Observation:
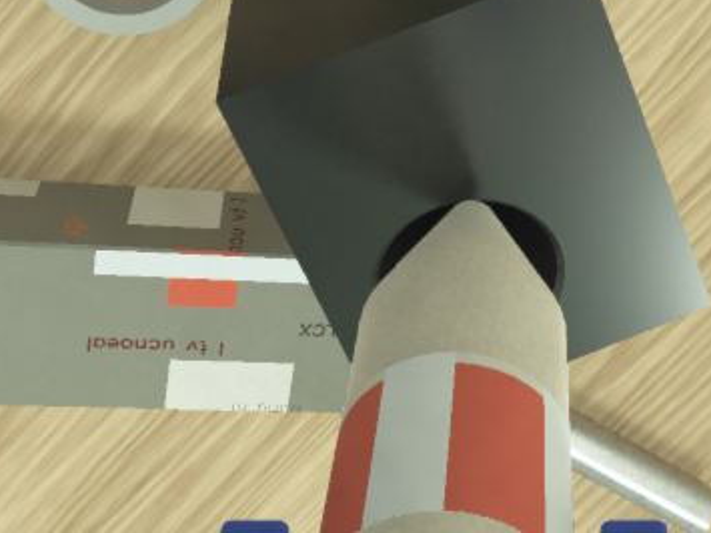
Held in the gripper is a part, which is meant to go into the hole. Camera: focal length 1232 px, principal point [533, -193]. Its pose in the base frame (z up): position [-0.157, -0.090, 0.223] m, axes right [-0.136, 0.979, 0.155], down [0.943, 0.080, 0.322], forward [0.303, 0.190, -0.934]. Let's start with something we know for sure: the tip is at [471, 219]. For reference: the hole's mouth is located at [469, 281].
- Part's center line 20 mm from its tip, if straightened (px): [490, 330]
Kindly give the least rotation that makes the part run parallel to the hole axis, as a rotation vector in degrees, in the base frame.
[-9, 0, 0]
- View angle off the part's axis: 37°
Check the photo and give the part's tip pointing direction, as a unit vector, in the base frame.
[0.00, 0.16, -0.99]
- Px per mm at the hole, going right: 7.5
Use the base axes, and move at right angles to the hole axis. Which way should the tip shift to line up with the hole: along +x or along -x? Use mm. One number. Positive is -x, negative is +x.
-12.0
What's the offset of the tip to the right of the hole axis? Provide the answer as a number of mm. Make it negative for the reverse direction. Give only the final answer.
1.6
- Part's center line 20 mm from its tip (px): [463, 329]
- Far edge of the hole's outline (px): [480, 352]
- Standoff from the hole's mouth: 2.7 mm
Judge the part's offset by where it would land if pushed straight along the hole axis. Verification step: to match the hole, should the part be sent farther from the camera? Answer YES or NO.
YES
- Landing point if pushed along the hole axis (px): [469, 206]
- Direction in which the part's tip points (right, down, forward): [0.00, -0.31, 0.95]
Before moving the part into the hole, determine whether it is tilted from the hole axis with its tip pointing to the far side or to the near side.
Far side
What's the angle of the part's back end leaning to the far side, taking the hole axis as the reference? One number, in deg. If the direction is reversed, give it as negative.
-2
